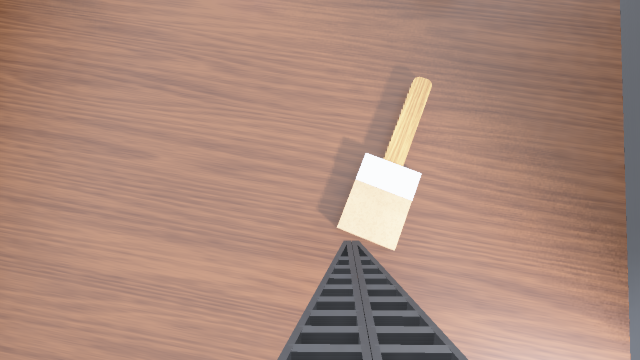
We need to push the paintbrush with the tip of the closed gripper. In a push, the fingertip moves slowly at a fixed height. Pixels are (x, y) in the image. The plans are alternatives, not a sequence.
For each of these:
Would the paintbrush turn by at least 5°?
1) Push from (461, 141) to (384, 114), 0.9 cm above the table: Yes
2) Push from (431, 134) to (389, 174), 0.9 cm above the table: No
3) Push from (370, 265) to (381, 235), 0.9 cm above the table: No
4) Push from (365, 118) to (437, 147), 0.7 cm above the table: Yes
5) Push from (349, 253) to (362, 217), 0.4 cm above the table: No
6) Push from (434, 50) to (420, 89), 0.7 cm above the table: No
